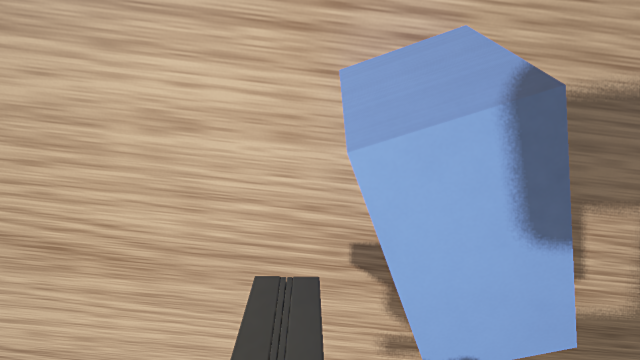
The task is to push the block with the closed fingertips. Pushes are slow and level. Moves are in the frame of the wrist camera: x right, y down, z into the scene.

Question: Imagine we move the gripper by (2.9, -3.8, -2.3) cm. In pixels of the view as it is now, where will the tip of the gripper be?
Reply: (415, 139)

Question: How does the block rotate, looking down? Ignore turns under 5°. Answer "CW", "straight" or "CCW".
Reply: CW
